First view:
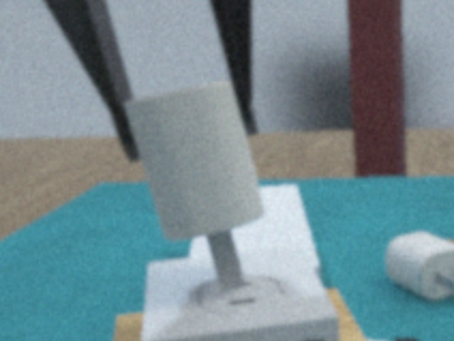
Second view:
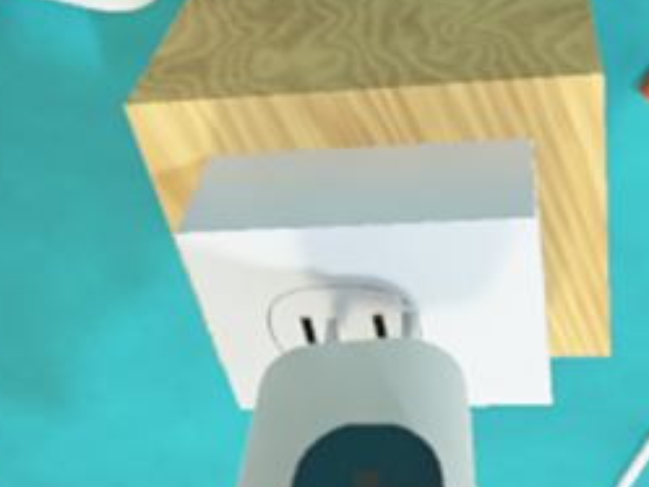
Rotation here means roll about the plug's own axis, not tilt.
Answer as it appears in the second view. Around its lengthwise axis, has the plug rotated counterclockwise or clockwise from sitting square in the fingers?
Counterclockwise
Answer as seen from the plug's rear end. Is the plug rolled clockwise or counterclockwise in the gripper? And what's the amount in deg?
Counterclockwise, 5°
